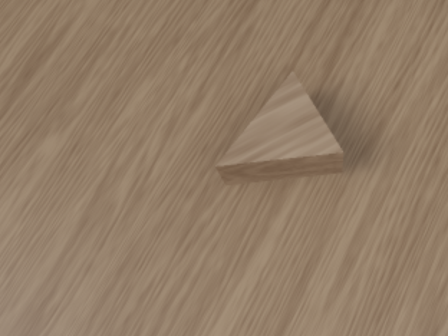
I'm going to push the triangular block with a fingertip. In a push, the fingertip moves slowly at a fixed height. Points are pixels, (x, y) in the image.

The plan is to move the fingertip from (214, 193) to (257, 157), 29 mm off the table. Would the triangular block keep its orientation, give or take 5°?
No.
